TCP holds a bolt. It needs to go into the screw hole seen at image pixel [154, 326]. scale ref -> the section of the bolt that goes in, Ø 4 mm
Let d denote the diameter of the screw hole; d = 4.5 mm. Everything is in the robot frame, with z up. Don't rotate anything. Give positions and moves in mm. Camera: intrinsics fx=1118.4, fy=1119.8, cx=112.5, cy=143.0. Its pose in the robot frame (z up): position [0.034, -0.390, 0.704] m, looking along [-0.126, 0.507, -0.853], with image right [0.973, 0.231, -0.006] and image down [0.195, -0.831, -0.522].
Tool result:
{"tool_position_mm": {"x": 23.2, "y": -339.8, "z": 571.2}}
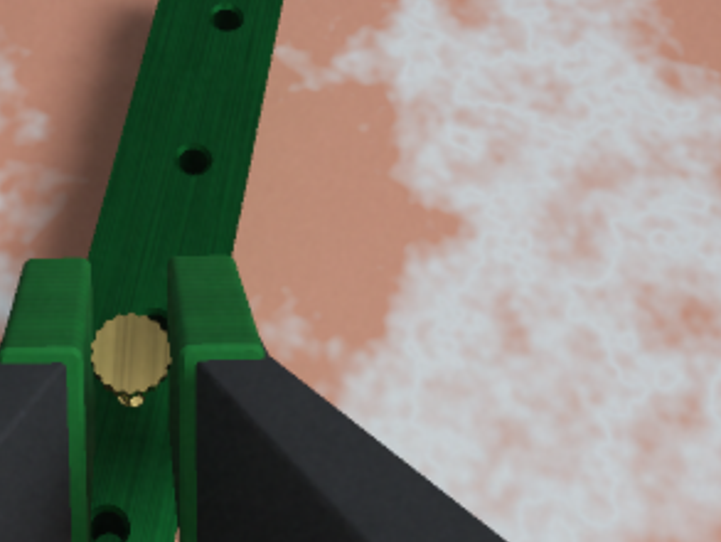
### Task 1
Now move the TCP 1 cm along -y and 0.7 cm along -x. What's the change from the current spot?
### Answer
{"x": -7.0, "y": -10.0, "z": 0.0}
